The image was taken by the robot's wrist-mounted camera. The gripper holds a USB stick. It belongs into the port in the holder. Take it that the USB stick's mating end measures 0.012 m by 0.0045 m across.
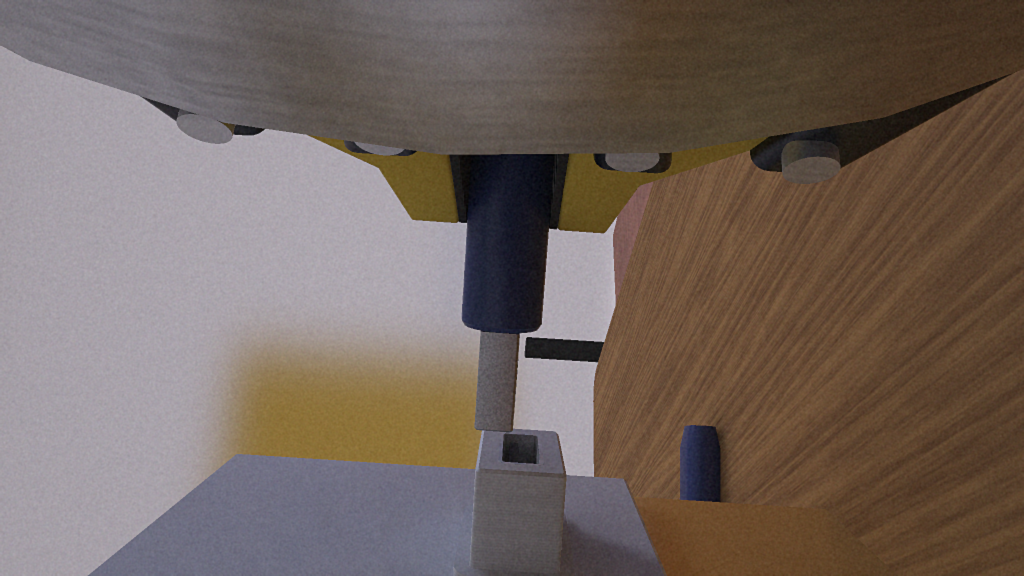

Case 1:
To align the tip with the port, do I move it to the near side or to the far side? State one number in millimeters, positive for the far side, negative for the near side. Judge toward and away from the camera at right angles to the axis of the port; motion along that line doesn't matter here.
+10
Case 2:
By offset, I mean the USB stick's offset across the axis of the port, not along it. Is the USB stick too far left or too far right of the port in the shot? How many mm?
Left, 4 mm
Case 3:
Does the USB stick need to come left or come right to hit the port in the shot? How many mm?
Right, 4 mm
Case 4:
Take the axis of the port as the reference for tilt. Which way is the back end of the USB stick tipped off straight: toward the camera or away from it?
The back end is tipped toward the camera.
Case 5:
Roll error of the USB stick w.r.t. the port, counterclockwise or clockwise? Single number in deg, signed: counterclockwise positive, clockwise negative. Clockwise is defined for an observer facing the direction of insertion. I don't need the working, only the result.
-1.1
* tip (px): [495, 415]
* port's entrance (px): [520, 448]
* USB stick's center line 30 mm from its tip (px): [512, 172]
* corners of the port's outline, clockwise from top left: [503, 433], [537, 435], [540, 464], [501, 462]
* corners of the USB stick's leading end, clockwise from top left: [481, 400], [515, 402], [512, 433], [474, 430]
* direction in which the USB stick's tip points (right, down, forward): [-0.07, 0.99, 0.14]
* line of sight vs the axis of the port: 72.1°
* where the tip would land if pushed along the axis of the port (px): [492, 470]
